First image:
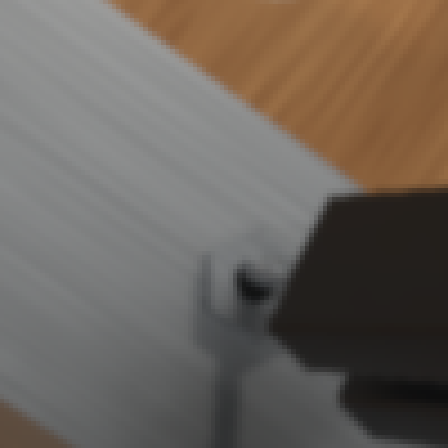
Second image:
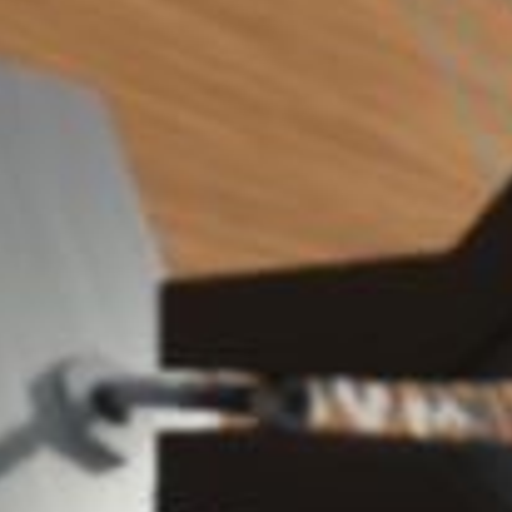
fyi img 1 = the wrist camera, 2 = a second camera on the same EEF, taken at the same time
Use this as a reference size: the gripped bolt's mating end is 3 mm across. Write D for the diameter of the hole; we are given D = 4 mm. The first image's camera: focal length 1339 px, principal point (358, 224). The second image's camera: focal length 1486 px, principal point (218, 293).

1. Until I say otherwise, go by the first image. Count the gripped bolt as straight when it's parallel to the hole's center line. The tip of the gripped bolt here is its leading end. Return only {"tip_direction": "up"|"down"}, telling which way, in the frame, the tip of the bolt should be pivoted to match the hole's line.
{"tip_direction": "down"}
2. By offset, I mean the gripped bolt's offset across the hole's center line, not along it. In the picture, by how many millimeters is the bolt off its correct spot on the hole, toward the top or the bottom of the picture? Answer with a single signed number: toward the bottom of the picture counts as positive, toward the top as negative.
-1 mm
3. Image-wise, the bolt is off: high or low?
High
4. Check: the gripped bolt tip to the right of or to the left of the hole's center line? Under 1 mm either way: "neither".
neither
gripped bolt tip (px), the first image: (257, 267)
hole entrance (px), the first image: (257, 283)
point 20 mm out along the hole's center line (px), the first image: (340, 219)
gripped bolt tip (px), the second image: (122, 390)
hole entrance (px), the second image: (111, 403)
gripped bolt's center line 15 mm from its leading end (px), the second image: (222, 397)
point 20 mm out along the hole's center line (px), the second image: (267, 295)
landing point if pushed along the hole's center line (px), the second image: (116, 394)
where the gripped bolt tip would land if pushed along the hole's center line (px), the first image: (254, 270)
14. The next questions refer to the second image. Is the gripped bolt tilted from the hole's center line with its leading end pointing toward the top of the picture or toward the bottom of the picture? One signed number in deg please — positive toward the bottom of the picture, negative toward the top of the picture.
-21
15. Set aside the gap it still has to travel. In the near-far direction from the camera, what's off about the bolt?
It's too far from the camera.
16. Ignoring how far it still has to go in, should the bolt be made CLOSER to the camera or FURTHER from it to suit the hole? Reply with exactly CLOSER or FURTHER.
CLOSER
